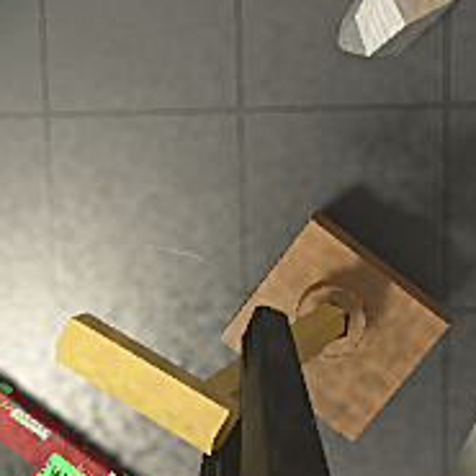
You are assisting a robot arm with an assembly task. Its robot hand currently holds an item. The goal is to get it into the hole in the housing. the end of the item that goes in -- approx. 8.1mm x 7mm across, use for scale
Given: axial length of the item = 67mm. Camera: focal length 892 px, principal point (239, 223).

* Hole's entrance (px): (330, 322)
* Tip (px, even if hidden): (328, 320)
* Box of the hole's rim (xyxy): [310, 302, 349, 342]
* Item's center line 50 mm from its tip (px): (236, 387)
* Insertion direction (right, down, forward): [0.13, -0.10, 0.99]
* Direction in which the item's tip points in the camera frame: [0.37, -0.10, 0.93]
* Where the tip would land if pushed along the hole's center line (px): (328, 318)
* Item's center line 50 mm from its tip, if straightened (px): (316, 392)

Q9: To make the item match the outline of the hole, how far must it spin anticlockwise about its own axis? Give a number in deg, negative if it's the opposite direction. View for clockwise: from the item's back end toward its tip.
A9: -13

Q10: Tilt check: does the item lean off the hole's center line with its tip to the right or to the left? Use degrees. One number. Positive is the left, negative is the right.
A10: -14

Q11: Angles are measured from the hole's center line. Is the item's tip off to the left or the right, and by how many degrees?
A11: The right, 14°
